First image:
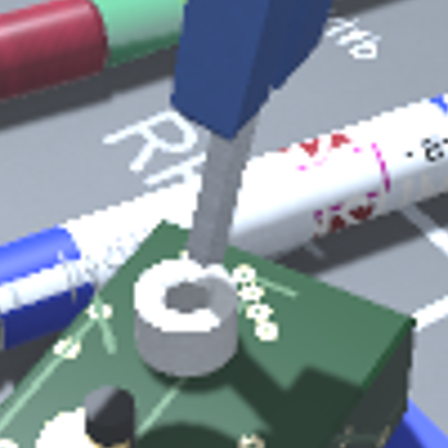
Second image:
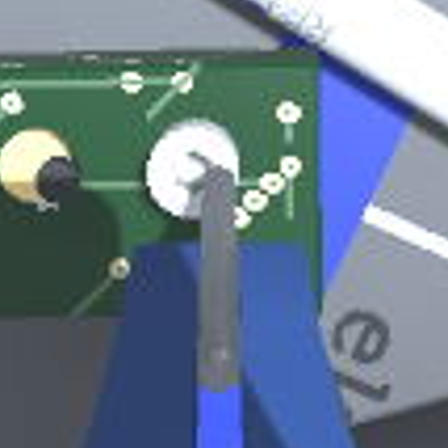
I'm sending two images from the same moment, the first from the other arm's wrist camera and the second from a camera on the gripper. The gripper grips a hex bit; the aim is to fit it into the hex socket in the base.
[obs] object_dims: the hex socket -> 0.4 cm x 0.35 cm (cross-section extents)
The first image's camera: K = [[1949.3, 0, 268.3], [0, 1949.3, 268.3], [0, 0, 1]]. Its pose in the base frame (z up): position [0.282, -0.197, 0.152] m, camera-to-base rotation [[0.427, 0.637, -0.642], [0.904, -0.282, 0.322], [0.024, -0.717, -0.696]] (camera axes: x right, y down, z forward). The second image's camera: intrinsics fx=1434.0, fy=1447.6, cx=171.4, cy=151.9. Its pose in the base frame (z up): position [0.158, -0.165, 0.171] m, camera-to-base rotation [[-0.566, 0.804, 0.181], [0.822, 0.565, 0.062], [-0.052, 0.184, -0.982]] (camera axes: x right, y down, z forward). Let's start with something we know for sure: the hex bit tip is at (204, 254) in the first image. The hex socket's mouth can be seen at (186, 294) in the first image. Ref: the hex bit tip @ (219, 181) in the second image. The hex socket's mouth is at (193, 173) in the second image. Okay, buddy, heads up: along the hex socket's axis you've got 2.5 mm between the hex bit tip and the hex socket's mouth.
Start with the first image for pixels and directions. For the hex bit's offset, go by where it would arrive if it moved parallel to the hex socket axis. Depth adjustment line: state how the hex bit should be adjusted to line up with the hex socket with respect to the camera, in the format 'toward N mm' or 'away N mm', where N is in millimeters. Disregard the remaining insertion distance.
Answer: toward 2.0 mm

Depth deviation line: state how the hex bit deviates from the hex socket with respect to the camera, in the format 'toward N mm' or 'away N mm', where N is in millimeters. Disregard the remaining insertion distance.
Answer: away 2.0 mm

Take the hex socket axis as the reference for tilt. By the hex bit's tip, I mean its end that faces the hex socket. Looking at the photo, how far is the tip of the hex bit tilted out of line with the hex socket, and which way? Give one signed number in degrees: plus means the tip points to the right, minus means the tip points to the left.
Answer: -9°

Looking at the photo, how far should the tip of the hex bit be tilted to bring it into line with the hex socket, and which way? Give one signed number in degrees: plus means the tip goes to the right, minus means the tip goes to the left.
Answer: 9°

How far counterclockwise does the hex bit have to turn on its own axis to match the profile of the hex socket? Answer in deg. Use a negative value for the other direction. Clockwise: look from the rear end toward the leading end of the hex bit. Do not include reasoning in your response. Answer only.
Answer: 1
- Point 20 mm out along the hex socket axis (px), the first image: (185, 97)
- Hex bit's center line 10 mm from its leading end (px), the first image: (224, 166)
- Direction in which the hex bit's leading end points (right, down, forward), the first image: [-0.18, 0.66, 0.73]
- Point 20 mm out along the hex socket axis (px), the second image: (183, 225)
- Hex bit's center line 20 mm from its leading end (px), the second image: (219, 278)
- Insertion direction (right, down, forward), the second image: [0.05, -0.18, 0.98]
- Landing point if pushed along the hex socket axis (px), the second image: (219, 175)
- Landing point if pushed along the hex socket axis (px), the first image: (204, 277)

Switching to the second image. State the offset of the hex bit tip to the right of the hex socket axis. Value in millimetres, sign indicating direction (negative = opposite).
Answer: 2.4

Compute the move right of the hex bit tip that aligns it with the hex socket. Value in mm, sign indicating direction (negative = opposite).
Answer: -2.4
